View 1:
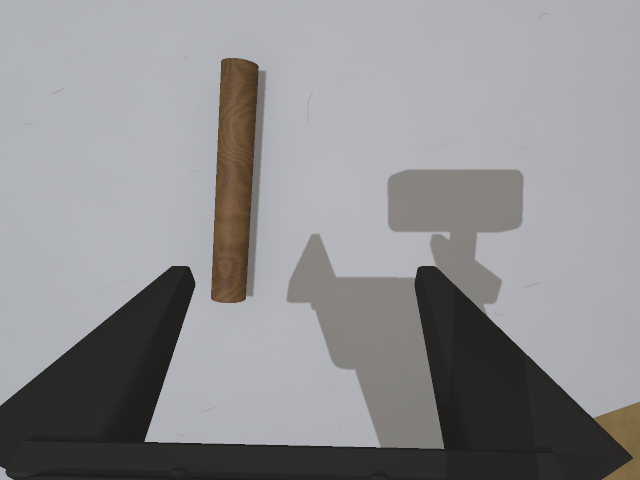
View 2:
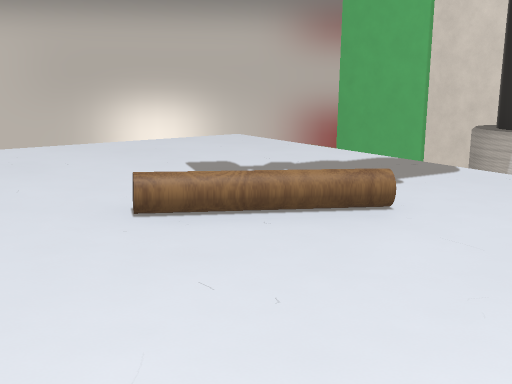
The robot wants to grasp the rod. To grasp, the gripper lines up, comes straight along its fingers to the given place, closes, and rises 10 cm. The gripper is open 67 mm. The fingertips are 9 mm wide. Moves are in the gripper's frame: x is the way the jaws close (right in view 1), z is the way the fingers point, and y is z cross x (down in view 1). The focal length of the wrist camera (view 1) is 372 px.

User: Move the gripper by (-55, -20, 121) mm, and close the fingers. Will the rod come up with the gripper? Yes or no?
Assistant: No

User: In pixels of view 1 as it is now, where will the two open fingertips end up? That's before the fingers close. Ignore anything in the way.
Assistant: (144, 74) and (274, 72)

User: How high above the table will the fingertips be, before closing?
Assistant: 45 mm

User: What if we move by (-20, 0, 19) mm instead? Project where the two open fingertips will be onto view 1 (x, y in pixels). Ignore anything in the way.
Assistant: (151, 234) and (346, 234)

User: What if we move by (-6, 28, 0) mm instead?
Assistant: (198, 329) and (388, 331)
